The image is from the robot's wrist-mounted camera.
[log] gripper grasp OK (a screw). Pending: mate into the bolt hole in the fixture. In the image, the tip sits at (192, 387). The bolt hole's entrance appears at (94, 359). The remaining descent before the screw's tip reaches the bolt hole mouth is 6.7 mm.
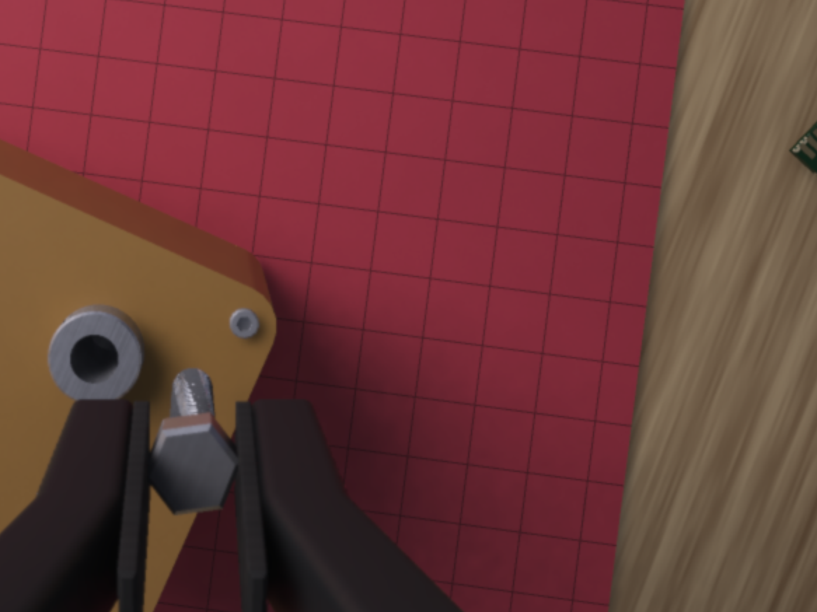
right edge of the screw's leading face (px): (212, 387)
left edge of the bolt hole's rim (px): (69, 358)
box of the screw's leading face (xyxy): [172, 367, 212, 407]
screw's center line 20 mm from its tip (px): (192, 423)
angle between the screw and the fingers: 18°
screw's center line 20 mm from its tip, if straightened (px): (187, 427)
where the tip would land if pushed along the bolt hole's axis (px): (193, 376)

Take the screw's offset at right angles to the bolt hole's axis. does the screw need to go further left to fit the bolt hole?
yes

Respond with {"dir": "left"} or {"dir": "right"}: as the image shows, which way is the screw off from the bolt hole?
{"dir": "right"}

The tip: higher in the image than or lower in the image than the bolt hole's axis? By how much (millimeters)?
3 mm lower

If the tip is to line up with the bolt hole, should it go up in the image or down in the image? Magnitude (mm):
3 mm up

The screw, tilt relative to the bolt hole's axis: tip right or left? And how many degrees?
2° left

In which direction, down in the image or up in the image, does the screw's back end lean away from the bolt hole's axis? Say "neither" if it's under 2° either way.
neither
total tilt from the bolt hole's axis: 2°
